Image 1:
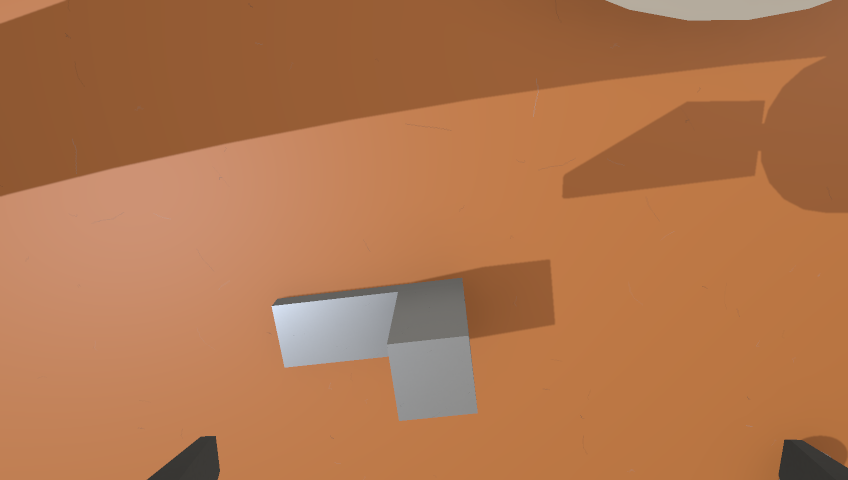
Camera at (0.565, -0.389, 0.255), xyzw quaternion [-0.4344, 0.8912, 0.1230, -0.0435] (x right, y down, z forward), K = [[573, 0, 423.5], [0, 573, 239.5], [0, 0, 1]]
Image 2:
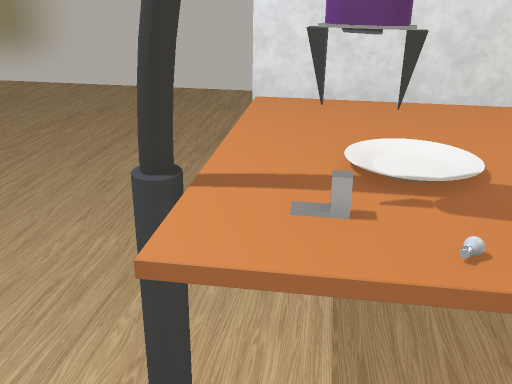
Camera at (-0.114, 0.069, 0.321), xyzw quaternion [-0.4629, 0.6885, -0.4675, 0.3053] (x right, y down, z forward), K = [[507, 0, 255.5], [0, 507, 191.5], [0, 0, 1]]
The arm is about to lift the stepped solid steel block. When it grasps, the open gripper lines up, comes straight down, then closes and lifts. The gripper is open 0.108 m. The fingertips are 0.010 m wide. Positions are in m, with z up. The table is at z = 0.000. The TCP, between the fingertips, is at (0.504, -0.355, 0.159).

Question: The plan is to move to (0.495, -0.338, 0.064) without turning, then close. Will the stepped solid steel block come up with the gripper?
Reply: No
